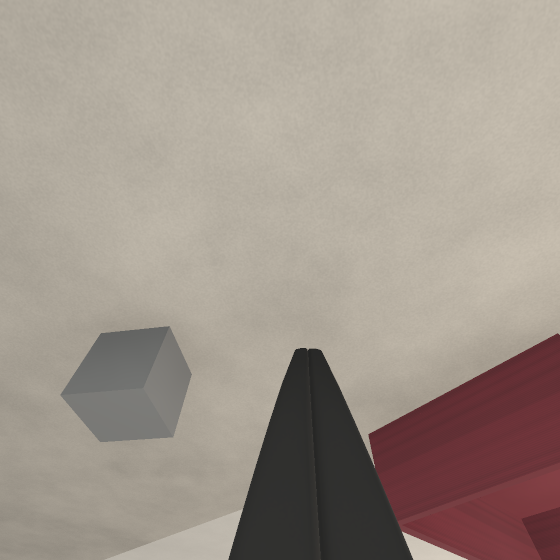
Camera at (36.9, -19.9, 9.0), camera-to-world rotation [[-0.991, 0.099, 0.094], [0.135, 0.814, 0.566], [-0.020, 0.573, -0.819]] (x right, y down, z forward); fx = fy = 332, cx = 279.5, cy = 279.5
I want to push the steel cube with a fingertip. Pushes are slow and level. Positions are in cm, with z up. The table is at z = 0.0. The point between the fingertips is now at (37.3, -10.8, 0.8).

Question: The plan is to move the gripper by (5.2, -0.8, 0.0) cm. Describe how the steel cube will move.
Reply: It slides, and turns counterclockwise by about 25° (seen from above).

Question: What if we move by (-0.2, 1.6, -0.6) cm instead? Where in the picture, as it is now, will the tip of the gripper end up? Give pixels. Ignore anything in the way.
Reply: (314, 372)

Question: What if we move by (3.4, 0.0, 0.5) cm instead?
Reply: (212, 373)
